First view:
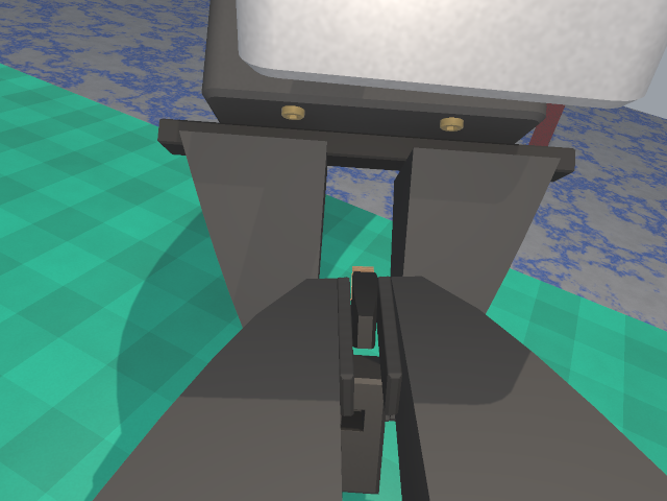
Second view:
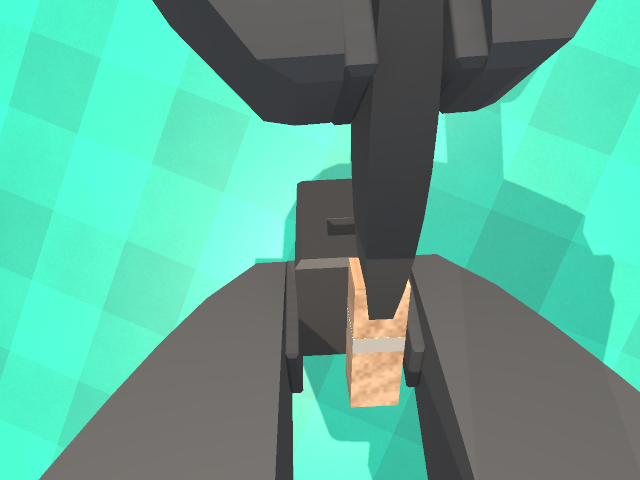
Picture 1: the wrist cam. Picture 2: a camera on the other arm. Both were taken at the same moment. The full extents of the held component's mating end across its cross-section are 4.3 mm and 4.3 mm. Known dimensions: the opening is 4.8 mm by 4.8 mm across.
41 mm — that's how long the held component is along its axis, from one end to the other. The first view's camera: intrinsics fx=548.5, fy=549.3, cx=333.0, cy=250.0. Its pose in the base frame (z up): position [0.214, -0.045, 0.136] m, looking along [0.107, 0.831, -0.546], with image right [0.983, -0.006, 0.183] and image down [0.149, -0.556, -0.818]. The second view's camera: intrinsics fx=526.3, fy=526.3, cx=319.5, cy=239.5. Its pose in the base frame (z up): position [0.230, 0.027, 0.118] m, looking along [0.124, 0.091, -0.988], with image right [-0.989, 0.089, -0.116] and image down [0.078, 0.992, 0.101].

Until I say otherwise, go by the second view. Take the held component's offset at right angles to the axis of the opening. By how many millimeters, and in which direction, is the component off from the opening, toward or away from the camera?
31.2 mm toward the camera
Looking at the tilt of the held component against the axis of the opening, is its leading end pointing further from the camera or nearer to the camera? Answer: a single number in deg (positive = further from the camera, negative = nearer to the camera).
0
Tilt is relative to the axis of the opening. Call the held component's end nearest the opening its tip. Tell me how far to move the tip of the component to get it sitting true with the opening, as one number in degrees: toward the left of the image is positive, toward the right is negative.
-2°
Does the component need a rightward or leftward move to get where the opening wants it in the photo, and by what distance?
Leftward, 2.8 mm
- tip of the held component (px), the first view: [362, 276]
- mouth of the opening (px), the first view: [352, 420]
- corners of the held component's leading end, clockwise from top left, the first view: [352, 265], [373, 266], [372, 287], [351, 286]
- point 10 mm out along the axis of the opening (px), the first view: [354, 443]
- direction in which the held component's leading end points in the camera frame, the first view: [0.04, -0.13, 0.99]
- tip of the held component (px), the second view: [370, 389]
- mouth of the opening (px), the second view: [344, 226]
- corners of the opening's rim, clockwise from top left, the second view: [326, 218], [359, 217], [362, 233], [328, 235]
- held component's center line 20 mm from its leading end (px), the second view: [384, 192]
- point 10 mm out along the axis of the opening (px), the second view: [342, 160]
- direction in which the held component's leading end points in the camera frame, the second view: [0.00, 0.86, 0.51]
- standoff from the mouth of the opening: 0.4 mm
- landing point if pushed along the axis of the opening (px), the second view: [370, 392]
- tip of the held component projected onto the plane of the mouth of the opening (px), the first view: [362, 276]
